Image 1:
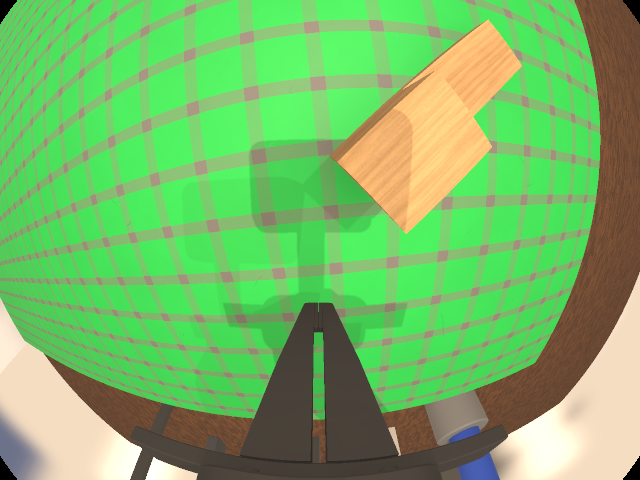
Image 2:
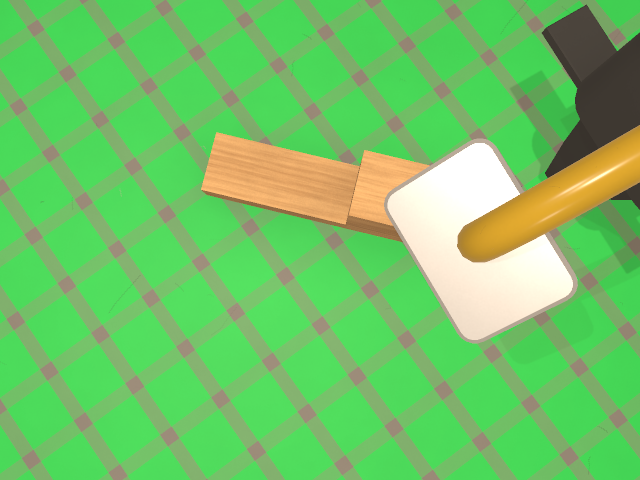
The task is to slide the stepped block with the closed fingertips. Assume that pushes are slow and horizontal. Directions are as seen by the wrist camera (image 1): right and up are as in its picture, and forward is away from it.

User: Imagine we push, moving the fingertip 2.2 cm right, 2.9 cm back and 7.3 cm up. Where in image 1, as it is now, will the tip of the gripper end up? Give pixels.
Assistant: (369, 153)

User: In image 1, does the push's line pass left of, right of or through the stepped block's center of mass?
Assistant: Left of it

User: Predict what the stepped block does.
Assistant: It slides, and turns clockwise by about 5° (seen from above).

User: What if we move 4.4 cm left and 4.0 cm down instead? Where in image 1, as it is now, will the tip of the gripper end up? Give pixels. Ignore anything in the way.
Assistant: (246, 364)

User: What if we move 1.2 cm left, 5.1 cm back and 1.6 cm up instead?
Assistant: (280, 299)

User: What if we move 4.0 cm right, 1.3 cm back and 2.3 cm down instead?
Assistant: (393, 350)

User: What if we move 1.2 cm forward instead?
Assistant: (318, 299)

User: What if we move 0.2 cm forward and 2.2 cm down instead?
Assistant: (318, 341)

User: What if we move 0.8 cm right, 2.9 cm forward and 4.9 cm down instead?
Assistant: (330, 359)
